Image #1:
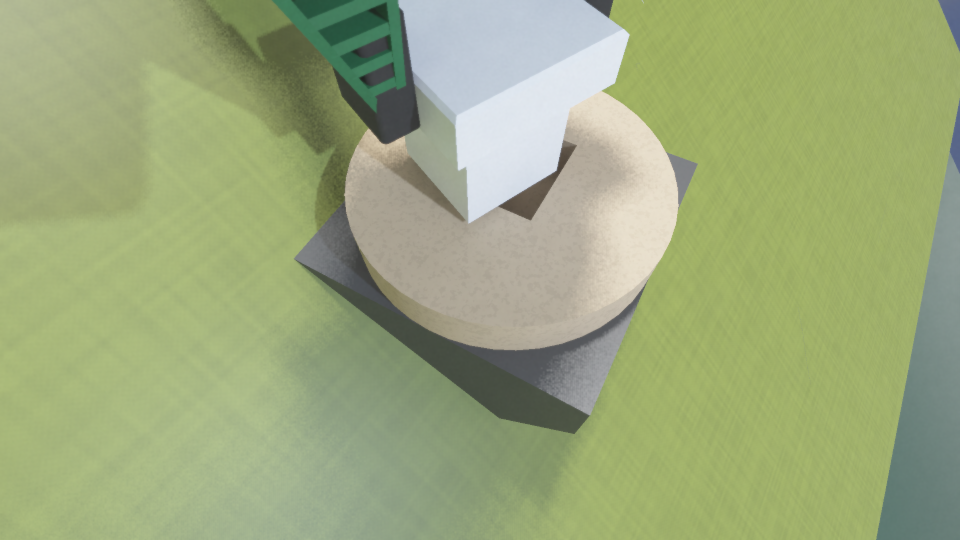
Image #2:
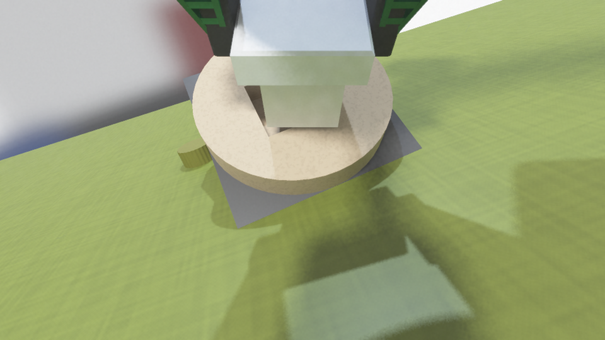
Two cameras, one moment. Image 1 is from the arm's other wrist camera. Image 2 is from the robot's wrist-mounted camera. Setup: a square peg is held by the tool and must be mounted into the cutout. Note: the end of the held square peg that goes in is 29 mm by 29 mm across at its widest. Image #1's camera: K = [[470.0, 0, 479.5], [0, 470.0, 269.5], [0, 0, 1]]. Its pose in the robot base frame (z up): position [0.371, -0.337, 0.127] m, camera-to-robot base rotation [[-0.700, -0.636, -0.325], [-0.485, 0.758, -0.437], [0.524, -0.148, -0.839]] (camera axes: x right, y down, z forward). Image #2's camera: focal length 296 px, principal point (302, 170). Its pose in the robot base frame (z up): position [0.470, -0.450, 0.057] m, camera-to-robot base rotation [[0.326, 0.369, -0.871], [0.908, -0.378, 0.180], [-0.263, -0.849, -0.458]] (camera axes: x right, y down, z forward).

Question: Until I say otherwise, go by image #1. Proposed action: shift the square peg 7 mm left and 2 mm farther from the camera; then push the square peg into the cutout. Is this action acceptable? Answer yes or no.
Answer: No. That move goes the wrong way. Roll the square peg 24.7° counterclockwise, as seen from its back end. Move the square peg 7 mm right and 2 mm farther from the camera. Then push it straight in.
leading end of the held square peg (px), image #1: (481, 161)
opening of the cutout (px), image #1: (505, 161)
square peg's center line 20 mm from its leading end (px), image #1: (481, 103)
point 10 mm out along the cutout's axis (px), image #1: (507, 133)
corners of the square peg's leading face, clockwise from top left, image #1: (407, 152), (491, 108), (556, 170), (468, 223)
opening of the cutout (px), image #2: (287, 98)
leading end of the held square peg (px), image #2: (302, 100)
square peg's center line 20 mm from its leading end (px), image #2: (302, 63)
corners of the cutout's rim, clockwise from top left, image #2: (243, 86), (303, 65), (333, 111), (268, 136)
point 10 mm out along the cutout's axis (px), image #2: (286, 82)
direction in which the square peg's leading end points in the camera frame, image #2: [0.00, 0.48, 0.88]
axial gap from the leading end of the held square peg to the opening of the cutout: 2 mm
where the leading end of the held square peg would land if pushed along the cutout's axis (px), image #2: (302, 103)
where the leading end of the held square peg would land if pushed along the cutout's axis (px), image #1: (481, 166)

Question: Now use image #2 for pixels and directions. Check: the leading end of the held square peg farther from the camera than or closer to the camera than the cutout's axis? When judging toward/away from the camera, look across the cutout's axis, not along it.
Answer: closer

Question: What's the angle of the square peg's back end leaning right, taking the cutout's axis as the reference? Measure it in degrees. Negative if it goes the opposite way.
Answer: 0.8
